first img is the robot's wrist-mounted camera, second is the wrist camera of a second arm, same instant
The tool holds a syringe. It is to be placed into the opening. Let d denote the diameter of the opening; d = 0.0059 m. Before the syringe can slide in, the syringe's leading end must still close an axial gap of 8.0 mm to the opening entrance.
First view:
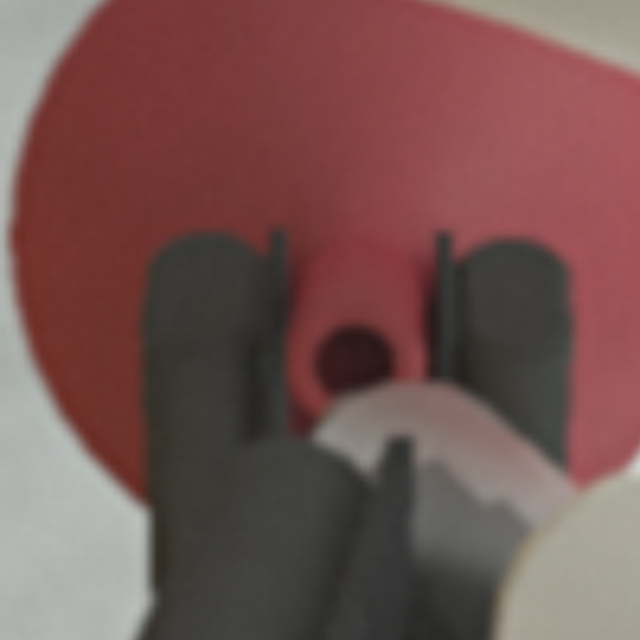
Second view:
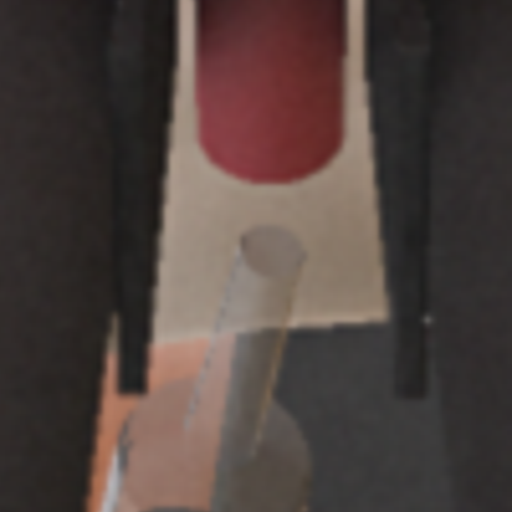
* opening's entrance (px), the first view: (355, 364)
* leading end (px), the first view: (351, 425)
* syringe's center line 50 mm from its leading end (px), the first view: (503, 604)
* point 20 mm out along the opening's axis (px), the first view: (349, 438)
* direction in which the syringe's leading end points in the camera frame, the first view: [-0.21, -0.13, 0.97]
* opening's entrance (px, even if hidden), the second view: (270, 134)
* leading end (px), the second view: (272, 250)
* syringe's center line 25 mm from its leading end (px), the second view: (210, 475)
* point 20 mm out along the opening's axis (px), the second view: (271, 348)
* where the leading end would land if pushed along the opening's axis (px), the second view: (271, 161)
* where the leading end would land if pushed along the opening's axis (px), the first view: (353, 396)

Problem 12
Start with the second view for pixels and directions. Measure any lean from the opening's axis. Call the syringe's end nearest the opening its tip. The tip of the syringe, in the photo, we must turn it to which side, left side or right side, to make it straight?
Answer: left

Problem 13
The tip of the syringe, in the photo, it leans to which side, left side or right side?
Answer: right

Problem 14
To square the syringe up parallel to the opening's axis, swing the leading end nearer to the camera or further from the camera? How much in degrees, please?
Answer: further, 4 deg

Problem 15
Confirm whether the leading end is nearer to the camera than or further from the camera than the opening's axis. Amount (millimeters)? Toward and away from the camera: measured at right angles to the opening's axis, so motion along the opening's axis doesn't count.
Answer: nearer, 2 mm

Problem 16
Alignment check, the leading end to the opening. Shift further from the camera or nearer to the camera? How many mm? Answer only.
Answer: further, 2 mm
